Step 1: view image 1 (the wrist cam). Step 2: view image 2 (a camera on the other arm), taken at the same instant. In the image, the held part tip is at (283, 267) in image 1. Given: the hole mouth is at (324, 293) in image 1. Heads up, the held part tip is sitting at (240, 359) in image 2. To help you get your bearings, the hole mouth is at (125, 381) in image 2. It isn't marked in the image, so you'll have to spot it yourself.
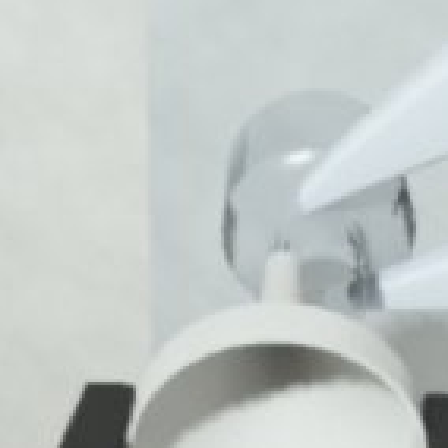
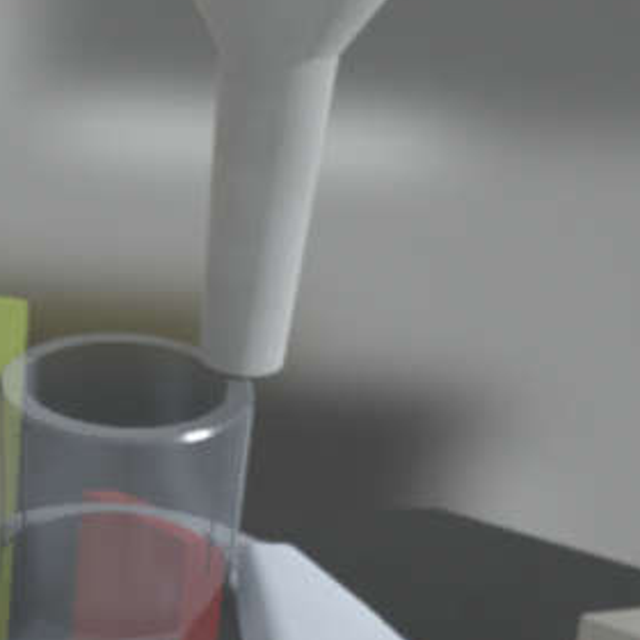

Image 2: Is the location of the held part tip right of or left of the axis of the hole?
Right

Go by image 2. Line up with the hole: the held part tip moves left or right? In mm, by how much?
10.1 mm left

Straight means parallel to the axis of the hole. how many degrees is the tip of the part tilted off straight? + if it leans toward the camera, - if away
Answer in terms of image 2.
+2°

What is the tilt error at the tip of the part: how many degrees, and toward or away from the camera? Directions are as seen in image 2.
2° toward the camera

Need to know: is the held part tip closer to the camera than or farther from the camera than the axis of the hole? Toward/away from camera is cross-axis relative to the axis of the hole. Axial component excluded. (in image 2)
Farther

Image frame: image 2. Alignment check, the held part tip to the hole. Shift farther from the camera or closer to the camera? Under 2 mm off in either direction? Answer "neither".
Closer

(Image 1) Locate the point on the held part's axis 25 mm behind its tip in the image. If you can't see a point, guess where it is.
(281, 328)

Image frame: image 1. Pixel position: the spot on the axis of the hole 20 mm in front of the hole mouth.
(328, 342)

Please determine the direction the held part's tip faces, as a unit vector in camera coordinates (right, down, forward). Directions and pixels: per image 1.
[0.01, -0.63, 0.78]

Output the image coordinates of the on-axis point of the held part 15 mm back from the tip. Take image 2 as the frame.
(260, 195)

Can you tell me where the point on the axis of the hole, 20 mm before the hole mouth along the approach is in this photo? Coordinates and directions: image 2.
(138, 150)

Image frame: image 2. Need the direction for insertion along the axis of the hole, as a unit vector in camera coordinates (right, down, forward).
[-0.05, 0.86, 0.50]

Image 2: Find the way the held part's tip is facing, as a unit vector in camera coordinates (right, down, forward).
[-0.06, 0.88, 0.48]

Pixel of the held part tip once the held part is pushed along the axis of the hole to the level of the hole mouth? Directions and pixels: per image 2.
(240, 365)

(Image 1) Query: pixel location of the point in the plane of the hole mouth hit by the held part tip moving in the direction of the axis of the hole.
(283, 265)

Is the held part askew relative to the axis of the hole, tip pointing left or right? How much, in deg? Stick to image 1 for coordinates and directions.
2° right

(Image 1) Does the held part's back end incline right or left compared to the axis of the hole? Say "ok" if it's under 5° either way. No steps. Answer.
ok
